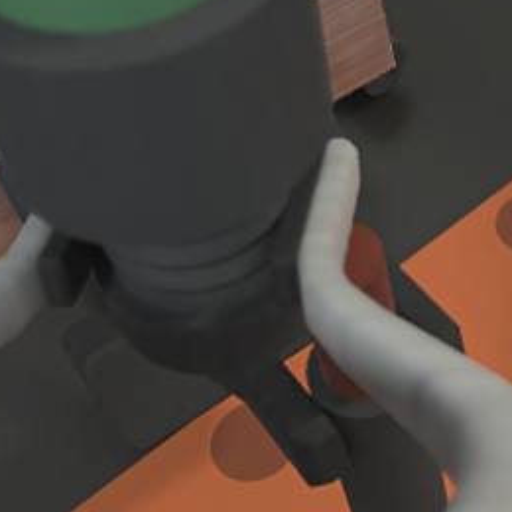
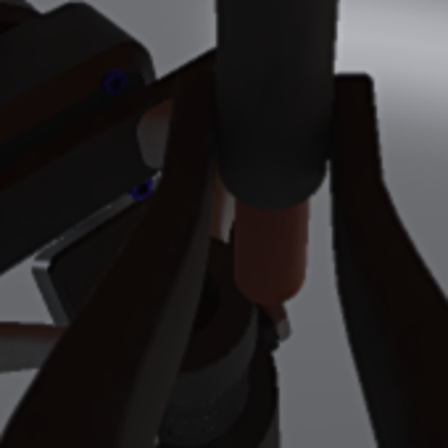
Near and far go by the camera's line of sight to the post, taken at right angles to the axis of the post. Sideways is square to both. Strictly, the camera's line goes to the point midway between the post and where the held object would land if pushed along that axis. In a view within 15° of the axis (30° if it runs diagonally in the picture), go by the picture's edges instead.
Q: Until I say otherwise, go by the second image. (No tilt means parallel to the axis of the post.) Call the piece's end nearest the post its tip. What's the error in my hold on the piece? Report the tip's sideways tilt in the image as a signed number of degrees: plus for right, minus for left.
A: -2.2°

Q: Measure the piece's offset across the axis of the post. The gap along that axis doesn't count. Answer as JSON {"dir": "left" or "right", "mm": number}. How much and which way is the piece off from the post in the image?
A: {"dir": "left", "mm": 12.1}

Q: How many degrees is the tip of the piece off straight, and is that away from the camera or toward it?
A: 1.7°, toward the camera

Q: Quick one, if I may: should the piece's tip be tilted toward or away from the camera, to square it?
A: Away

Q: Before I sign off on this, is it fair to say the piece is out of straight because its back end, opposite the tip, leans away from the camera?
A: Yes

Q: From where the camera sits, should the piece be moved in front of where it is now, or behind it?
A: in front

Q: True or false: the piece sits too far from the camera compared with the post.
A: True

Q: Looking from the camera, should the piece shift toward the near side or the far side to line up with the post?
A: Near side
